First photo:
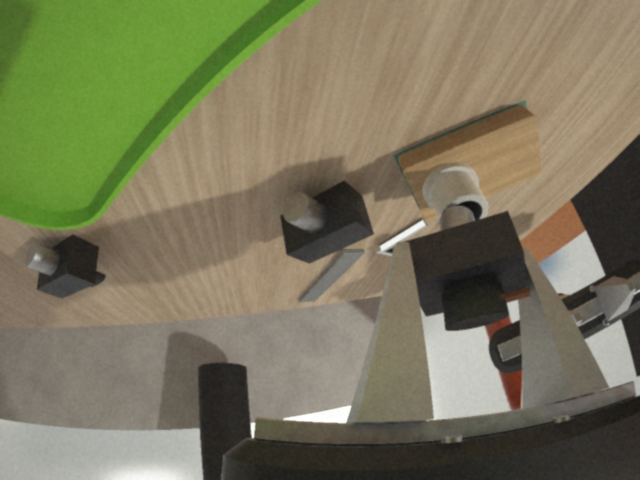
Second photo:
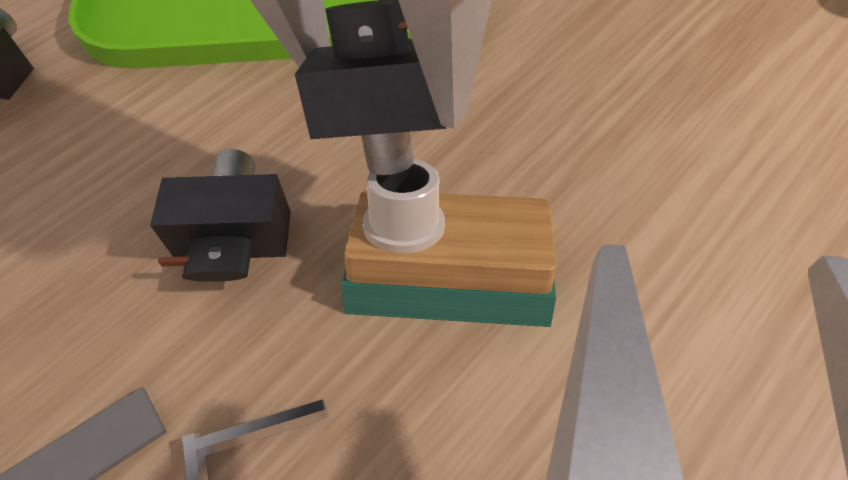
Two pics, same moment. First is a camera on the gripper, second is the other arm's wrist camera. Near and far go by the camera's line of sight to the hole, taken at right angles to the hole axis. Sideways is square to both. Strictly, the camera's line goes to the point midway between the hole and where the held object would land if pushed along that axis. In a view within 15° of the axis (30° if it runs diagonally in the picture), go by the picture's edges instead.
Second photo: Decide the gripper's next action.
Tilt the held insert's back end 7 deg right and 7 deg towards the camera, pivoting on its leading end. Move the held insert 3.5 mm right and 3.3 mm towards the camera. Then guide it straight in.
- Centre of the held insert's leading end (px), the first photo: [456, 218]
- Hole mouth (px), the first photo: [464, 215]
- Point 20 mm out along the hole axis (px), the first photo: [482, 254]
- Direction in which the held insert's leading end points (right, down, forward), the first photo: [0.13, -0.71, 0.69]
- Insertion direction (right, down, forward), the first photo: [-0.04, -0.74, 0.68]
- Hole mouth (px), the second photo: [402, 177]
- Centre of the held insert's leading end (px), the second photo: [390, 164]
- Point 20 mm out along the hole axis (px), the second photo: [401, 116]
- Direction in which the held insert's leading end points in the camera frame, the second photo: [0.12, 0.82, 0.55]
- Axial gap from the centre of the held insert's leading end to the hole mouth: 2.4 mm
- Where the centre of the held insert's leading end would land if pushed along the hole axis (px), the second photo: [390, 171]
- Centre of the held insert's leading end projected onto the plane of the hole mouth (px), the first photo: [454, 214]
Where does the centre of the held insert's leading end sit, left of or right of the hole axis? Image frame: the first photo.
Left
